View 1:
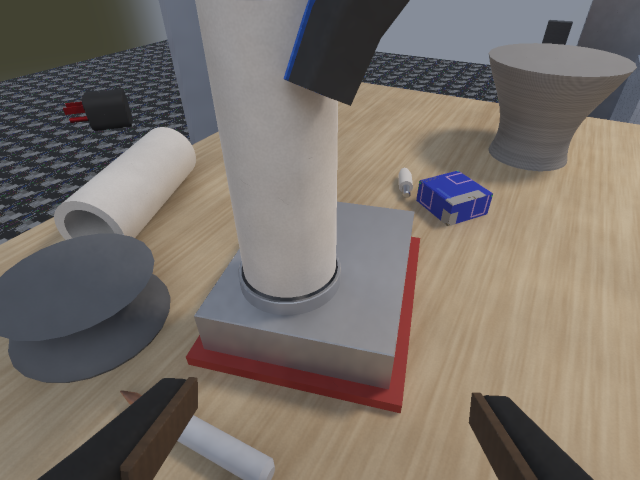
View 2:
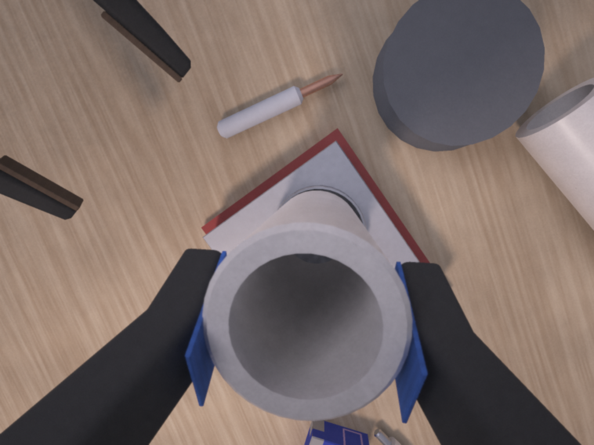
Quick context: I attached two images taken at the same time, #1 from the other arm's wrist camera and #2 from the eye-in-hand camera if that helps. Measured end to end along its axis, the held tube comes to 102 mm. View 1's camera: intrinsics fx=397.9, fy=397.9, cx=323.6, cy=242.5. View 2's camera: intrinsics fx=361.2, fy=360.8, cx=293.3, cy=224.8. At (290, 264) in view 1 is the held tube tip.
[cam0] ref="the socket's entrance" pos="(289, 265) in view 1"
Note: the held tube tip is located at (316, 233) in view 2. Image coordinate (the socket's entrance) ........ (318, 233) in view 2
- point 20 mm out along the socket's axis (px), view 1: (286, 229)
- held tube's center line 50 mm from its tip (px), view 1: (281, 158)
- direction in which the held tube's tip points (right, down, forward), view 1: [0.01, 0.79, 0.62]
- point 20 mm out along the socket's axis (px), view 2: (317, 242)
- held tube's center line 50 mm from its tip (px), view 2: (312, 259)
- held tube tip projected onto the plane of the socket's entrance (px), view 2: (316, 232)
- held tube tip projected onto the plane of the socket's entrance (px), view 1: (290, 267)

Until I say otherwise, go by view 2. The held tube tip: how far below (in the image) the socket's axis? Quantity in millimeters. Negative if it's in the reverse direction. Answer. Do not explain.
-0.5

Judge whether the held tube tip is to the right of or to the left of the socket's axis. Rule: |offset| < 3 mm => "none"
none

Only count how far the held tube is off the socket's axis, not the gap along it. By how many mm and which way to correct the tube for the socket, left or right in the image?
1.0 mm right
